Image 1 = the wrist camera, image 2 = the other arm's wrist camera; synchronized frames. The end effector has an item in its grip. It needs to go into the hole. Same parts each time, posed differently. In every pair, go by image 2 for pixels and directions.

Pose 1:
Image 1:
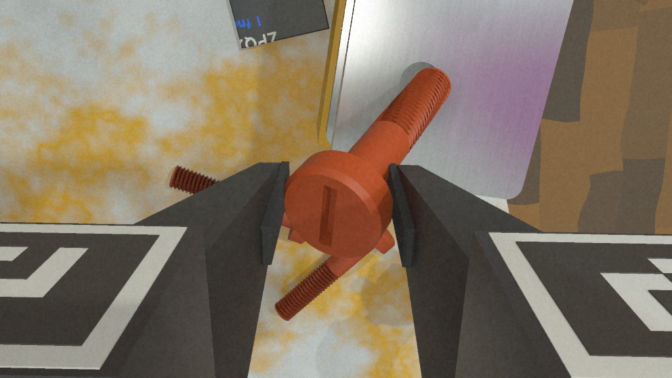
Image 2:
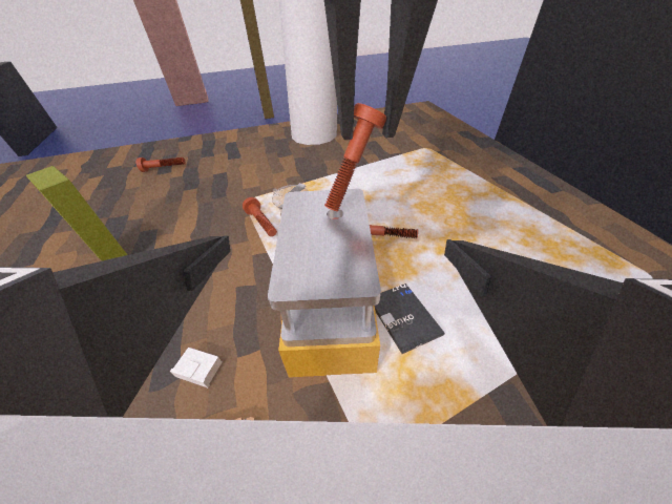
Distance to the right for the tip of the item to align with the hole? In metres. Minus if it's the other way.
+0.0022

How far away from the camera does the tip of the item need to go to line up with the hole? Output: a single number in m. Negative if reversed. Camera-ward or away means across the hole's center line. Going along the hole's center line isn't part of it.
+0.0003

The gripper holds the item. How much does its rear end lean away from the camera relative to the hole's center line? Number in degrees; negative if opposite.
+23

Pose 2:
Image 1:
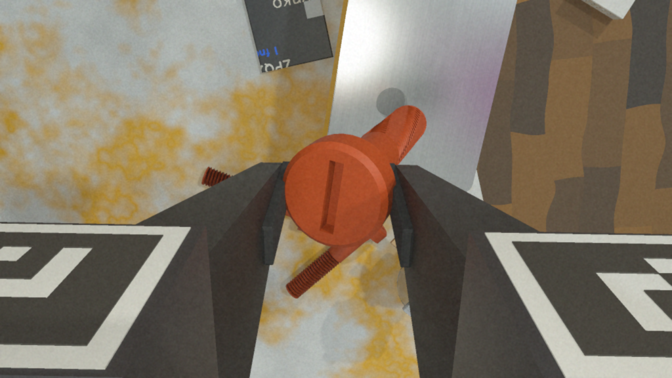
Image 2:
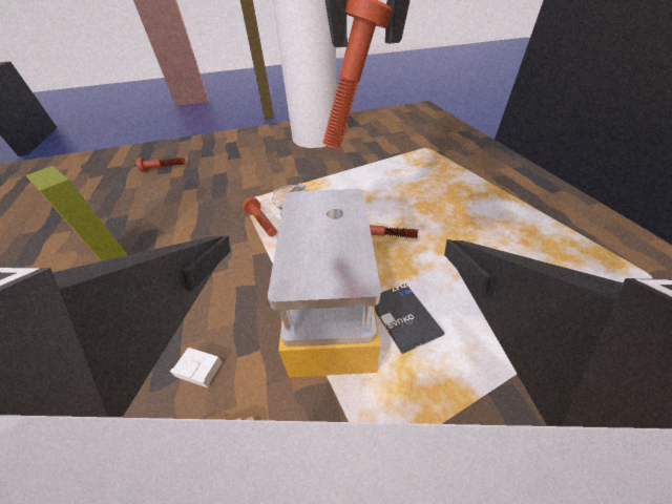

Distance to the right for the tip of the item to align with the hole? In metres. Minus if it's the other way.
+0.0002

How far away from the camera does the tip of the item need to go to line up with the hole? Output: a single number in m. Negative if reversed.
+0.0003

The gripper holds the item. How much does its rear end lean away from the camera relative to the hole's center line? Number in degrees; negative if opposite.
+7

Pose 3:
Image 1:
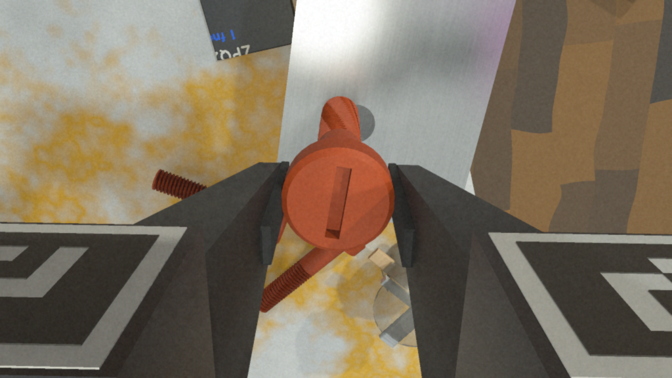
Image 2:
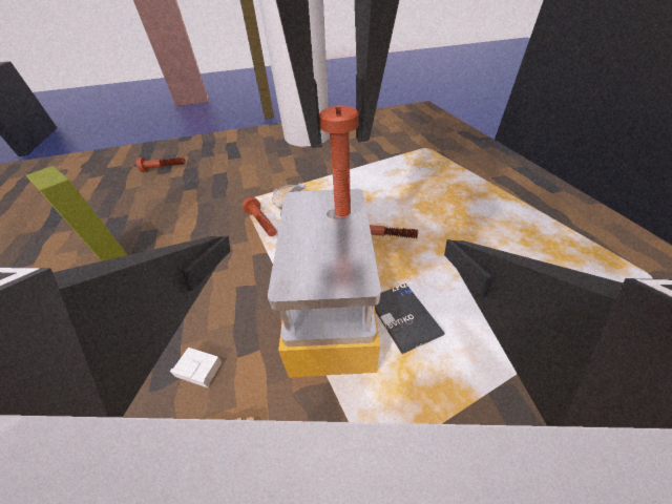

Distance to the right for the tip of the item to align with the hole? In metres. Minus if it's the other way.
-0.0048

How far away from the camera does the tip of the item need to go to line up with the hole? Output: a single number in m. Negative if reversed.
+0.0027

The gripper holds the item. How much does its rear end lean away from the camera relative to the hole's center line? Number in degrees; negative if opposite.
0
